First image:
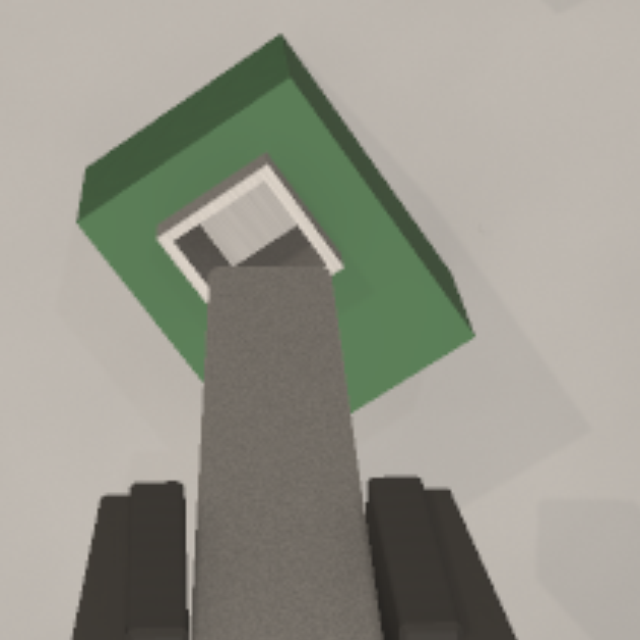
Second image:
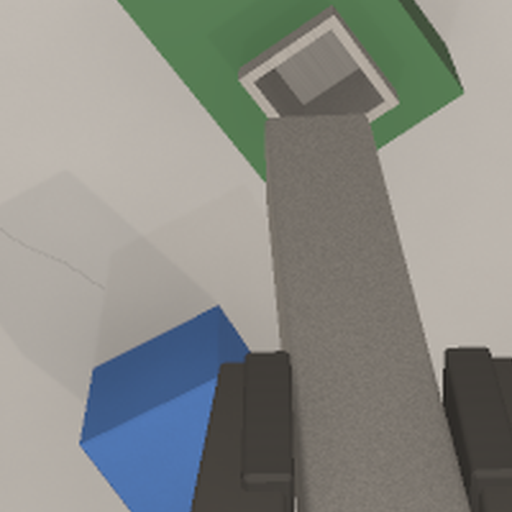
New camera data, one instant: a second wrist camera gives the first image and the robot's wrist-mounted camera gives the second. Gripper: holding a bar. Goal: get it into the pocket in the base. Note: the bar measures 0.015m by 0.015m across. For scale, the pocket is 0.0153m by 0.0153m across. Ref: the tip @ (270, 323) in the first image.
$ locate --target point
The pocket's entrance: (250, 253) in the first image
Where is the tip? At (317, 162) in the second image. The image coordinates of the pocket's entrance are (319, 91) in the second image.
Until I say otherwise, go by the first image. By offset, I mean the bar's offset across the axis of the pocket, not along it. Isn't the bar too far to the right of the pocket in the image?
Yes
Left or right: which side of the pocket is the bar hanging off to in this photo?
right
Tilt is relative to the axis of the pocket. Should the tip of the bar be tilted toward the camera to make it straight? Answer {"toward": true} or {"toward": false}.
{"toward": true}
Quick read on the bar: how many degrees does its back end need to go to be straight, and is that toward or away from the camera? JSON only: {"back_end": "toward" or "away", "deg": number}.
{"back_end": "away", "deg": 3}
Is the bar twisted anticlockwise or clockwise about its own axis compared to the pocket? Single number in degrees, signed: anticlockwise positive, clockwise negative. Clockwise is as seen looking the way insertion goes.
-35
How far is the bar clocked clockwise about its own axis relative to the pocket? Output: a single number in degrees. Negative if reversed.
35
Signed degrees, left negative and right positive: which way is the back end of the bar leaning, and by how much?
-2°
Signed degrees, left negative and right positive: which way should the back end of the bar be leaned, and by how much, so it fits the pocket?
+2°
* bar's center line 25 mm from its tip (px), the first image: (273, 411)
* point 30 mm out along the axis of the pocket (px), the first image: (259, 348)
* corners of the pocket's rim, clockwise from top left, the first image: (173, 241), (264, 180), (327, 265), (236, 323)
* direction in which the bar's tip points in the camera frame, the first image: [0.04, -0.34, 0.94]
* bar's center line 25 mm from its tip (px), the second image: (332, 251)
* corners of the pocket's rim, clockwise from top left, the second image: (253, 82), (331, 29), (385, 101), (308, 152)
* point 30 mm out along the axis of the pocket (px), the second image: (329, 171)
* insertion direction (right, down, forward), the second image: [-0.02, -0.42, 0.91]
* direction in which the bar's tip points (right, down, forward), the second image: [-0.05, -0.46, 0.89]
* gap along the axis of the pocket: 24.8 mm
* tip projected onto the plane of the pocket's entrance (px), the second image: (310, 97)
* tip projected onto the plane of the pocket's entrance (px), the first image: (261, 246)
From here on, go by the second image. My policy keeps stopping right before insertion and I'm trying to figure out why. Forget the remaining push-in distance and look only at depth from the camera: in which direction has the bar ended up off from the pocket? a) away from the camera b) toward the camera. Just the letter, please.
a
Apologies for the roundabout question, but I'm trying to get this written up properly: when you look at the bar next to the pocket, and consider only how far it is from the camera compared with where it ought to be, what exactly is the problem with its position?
It's too far from the camera
